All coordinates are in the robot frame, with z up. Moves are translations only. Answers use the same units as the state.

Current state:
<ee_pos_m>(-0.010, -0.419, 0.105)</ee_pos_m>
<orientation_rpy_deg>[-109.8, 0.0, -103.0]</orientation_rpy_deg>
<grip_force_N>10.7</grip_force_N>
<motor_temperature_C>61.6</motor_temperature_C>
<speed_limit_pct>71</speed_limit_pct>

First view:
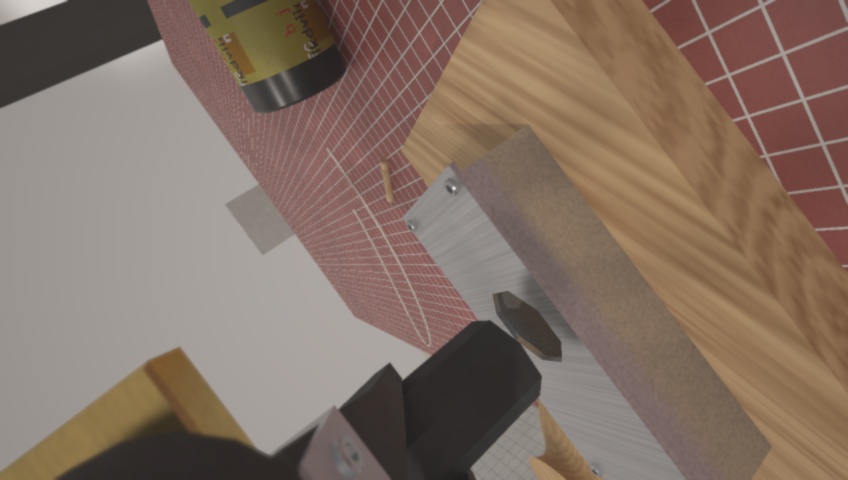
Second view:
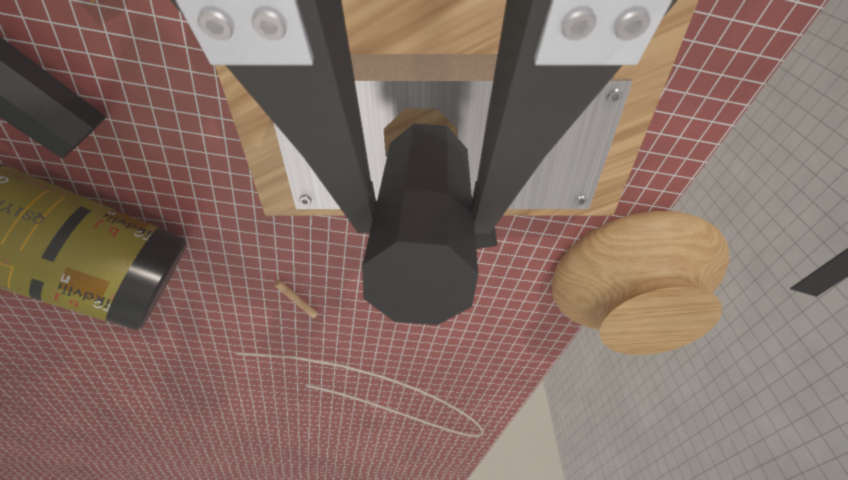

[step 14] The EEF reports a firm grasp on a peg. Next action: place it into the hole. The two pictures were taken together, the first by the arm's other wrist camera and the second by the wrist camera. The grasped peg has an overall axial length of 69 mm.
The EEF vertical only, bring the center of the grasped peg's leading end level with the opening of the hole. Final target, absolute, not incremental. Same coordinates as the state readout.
(-0.010, -0.419, 0.092)
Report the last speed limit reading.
71%
